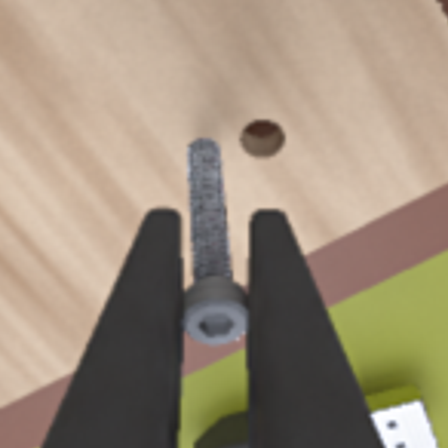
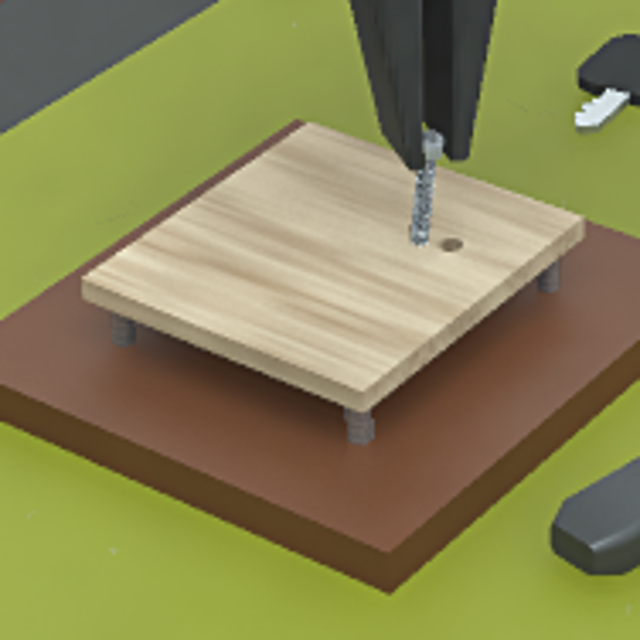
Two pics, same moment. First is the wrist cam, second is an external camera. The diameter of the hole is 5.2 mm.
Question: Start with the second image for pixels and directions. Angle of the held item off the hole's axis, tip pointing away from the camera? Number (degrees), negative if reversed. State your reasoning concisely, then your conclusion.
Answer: If it were straight, the held item would be seen about 58° from end-on
It's seen about 52° from end-on
Its rear end leans 58 - 52 = 6° toward the camera, so its tip points away from the camera
Answer: 6
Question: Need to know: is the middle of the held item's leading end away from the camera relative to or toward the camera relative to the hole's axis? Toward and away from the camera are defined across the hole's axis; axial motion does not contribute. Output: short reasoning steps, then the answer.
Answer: The second image: tip at [419, 240], hole at [450, 244]
The first image: tip at [203, 150], hole at [262, 139]
Let g be the gap along the axis, d the offset away from the second image's camera, and s the offset to the right in the second image
s ≈ -6.3 mm
In the second image it looks 1.0 mm out along the axis: 0.85 g + 0.53 d = 1.0
In the first image it looks 0.7 mm out along the axis: 0.49 g - 0.79 d + 0.38 s = 0.7
Solving: g = 2.6 mm, d = -2.3 mm
Answer: toward
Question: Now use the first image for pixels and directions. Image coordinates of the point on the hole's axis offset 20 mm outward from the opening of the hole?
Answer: [269, 239]
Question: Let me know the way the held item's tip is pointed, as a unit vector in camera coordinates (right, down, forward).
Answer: [-0.05, -0.63, 0.78]
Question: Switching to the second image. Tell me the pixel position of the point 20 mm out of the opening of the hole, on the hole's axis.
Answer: [447, 161]
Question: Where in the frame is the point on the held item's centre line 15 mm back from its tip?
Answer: [424, 182]
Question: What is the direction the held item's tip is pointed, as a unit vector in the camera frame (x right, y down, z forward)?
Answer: [-0.04, 0.83, 0.56]
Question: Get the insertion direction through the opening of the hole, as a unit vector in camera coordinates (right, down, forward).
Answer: [0.06, 0.89, 0.46]
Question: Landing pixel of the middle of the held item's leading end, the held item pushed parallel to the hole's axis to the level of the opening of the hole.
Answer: [419, 251]
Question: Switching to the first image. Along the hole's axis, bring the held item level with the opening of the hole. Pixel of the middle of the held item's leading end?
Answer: [203, 138]
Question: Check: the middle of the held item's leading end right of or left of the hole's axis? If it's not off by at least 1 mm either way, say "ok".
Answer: left
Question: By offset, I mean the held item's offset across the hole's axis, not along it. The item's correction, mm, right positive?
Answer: 6.7 mm
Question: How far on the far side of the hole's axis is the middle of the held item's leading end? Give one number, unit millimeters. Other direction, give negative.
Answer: -0.2
